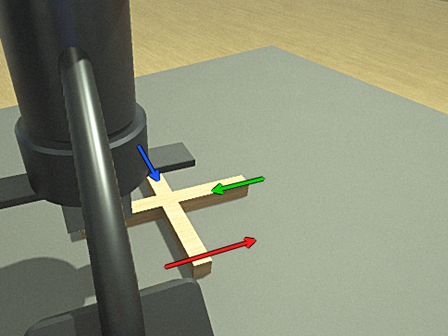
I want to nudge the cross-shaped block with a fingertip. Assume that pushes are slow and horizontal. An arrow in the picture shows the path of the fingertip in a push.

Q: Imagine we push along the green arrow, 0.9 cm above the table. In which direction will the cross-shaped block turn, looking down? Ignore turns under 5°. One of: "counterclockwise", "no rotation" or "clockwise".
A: no rotation
